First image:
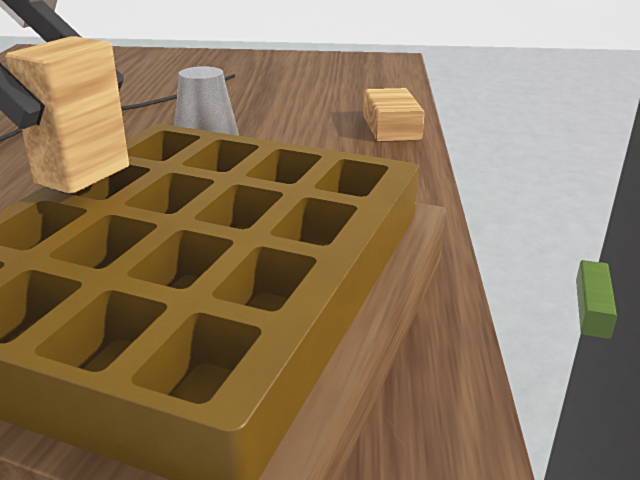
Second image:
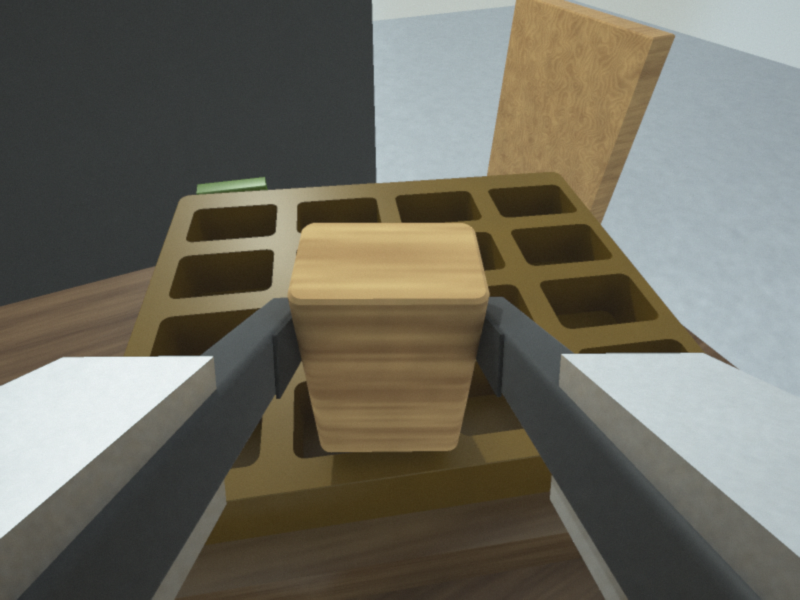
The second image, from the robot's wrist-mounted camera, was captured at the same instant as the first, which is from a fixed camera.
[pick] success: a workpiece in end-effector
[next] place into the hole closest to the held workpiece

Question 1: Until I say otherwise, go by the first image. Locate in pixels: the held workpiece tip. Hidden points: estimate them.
(83, 174)
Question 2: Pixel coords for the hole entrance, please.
(106, 179)
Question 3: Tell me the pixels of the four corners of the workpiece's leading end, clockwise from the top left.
(33, 182), (93, 156), (129, 165), (71, 194)
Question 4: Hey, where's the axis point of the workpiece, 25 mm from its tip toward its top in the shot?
(74, 129)
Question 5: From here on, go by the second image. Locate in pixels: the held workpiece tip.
(389, 411)
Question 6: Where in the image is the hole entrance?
(357, 410)
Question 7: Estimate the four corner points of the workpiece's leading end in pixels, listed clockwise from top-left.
(330, 378), (447, 377), (455, 449), (322, 450)
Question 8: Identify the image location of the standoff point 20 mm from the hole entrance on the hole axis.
(354, 376)
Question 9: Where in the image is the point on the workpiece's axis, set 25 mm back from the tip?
(389, 365)
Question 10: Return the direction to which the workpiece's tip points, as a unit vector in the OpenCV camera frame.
[-0.02, 0.71, 0.70]
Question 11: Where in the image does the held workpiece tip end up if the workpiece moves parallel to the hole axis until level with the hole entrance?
(389, 421)
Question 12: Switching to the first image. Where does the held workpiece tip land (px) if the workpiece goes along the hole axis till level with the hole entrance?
(85, 185)
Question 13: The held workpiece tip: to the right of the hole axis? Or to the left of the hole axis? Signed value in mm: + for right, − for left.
-11
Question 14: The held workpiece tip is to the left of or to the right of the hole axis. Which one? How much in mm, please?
11 mm left
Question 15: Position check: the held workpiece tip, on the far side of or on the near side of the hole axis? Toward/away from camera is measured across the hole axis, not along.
near side
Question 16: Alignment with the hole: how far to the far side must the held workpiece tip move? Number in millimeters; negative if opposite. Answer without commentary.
4
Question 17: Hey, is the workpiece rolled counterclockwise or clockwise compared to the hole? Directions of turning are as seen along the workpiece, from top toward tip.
clockwise
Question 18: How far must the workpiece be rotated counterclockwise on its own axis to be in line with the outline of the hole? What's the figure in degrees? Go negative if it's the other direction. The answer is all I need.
8
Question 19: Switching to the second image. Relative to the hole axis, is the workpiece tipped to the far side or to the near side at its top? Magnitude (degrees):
0 degrees
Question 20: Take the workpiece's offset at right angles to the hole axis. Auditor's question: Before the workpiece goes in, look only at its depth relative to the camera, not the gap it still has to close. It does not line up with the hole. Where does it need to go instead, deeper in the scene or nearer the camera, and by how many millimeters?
Deeper in the scene, 5 mm
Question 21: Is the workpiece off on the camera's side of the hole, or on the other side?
the camera's side
